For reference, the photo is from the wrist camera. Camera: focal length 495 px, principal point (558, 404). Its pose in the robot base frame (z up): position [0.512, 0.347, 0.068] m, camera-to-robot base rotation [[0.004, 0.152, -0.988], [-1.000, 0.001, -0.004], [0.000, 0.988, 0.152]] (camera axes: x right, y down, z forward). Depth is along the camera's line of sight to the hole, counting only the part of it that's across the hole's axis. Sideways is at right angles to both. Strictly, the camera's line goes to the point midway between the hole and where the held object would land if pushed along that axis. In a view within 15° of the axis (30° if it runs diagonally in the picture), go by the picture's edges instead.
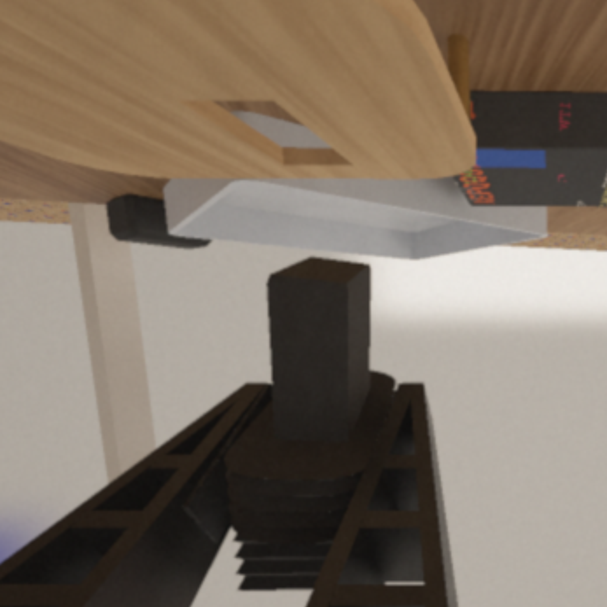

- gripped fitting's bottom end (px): (327, 268)
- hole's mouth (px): (279, 138)
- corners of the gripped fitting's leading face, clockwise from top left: (269, 274), (311, 256), (370, 263), (347, 283)
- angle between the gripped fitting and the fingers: 69°
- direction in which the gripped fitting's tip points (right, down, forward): [0.15, -0.92, -0.35]
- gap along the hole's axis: 26.7 mm
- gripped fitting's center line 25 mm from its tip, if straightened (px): (335, 396)
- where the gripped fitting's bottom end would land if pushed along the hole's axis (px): (316, 119)
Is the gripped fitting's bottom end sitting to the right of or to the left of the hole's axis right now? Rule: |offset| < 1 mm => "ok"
right
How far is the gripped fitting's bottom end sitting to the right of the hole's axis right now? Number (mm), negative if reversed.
6.7
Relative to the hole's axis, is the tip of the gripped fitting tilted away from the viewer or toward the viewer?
toward
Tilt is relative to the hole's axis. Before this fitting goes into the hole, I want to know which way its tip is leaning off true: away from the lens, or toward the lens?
Toward the lens
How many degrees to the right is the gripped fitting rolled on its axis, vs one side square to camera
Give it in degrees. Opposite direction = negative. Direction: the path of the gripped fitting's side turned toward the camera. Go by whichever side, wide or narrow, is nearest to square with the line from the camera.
-11
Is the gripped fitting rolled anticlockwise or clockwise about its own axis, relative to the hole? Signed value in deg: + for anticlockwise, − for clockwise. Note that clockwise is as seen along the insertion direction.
-13
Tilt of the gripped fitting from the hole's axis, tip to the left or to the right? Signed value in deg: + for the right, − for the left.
3
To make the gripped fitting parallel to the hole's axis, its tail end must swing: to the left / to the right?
right
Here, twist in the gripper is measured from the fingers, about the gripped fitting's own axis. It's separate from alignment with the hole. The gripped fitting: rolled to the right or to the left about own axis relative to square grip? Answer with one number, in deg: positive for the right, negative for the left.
12
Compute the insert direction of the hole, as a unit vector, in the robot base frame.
[0.00, 0.00, -1.00]
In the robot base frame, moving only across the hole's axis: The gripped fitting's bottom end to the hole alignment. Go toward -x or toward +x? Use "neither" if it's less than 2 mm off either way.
-x
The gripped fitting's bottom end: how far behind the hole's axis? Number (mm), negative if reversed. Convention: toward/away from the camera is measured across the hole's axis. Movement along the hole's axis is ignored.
-13.6
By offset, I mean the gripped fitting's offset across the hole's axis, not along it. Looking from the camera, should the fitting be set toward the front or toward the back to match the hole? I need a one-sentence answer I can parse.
It should be set toward the back.
